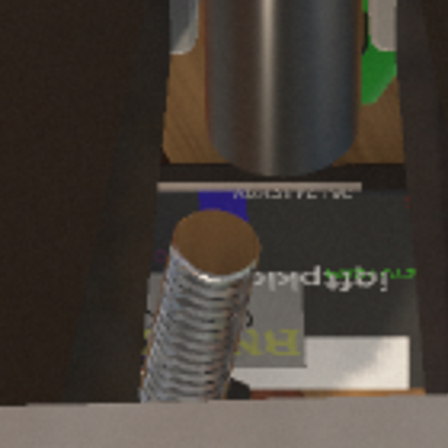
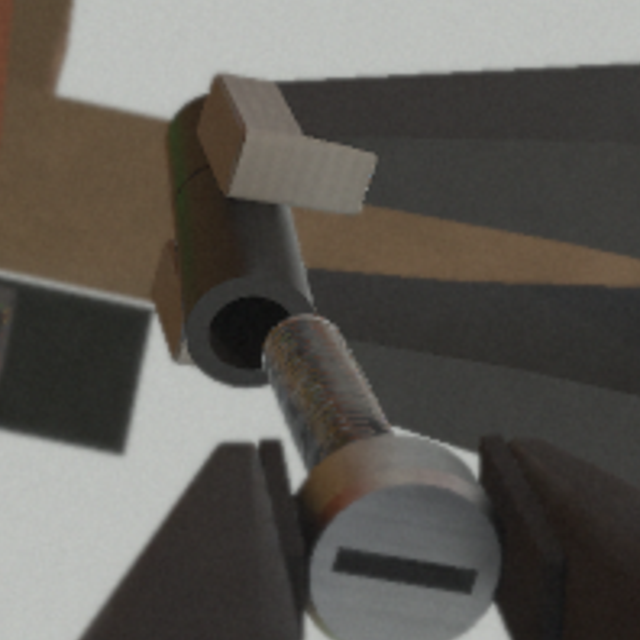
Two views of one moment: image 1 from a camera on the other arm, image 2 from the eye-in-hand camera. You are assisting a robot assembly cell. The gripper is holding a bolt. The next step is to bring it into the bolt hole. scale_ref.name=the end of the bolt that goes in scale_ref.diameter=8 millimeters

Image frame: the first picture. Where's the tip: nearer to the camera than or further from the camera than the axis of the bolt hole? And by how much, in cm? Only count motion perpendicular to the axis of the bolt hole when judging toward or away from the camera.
Nearer, 0.2 cm

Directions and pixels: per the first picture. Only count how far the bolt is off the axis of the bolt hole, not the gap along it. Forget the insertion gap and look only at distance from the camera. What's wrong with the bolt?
Too close to the camera.

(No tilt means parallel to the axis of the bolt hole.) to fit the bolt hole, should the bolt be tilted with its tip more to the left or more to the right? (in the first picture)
left

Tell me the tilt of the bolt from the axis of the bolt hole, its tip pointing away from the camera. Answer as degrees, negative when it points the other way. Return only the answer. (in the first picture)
0
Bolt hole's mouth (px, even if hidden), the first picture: (283, 118)
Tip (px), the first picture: (217, 241)
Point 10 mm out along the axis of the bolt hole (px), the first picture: (283, 207)
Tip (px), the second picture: (303, 352)
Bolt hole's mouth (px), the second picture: (251, 333)
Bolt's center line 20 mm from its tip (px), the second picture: (346, 444)
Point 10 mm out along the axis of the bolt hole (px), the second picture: (260, 388)
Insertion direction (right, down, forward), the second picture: [-0.05, -0.51, 0.86]
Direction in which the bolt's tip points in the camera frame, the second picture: [-0.11, -0.34, 0.93]
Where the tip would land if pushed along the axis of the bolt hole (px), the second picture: (289, 289)
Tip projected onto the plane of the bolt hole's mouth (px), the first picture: (215, 139)

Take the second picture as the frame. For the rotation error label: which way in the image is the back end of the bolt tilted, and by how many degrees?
Right, 5°

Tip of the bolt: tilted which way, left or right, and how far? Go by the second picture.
5° to the left

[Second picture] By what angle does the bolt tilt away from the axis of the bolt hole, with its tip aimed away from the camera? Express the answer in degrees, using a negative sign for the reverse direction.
10

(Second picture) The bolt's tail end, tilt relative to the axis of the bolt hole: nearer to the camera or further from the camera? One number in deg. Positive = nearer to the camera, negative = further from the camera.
10
